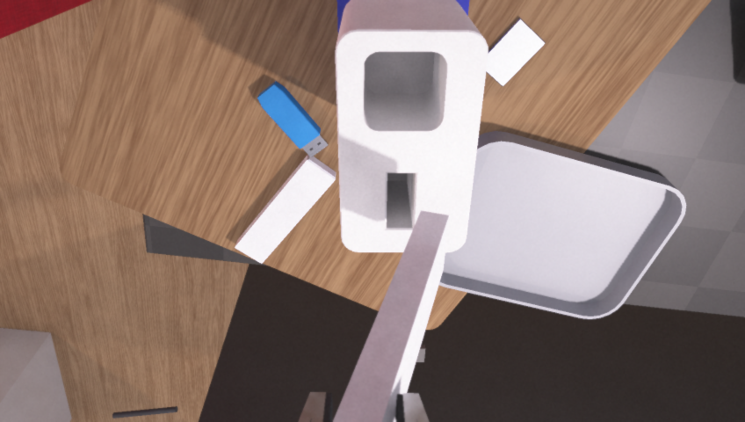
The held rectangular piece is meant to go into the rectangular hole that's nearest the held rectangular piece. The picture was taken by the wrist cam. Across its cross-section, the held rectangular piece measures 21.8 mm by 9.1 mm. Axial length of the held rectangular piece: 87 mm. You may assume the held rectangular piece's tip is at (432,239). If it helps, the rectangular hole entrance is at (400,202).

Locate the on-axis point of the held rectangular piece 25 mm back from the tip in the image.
(416,287)
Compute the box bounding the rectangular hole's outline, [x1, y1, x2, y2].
[386, 173, 415, 229]
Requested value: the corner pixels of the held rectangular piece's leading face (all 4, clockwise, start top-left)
(424,211), (446,215), (441,264), (420,260)
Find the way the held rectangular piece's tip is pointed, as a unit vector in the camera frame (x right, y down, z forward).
[0.29, -0.52, 0.81]
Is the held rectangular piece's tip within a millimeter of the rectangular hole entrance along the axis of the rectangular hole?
no
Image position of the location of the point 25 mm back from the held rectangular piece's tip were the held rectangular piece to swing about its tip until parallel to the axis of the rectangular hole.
(441,288)
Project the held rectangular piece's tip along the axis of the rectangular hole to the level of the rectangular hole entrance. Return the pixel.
(428,215)
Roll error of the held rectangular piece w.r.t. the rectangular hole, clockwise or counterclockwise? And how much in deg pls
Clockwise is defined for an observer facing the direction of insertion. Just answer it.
clockwise, 1°
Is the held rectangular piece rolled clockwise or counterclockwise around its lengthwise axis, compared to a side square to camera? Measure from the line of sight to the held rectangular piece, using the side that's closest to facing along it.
counterclockwise
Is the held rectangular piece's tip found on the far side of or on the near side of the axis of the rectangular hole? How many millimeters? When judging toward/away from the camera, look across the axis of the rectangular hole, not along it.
far side, 6.8 mm
